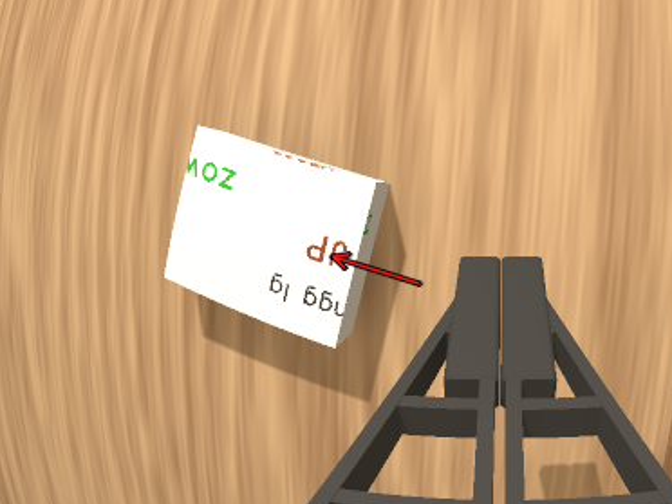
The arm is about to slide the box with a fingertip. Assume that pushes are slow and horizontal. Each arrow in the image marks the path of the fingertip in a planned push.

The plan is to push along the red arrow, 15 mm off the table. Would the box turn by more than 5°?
No.
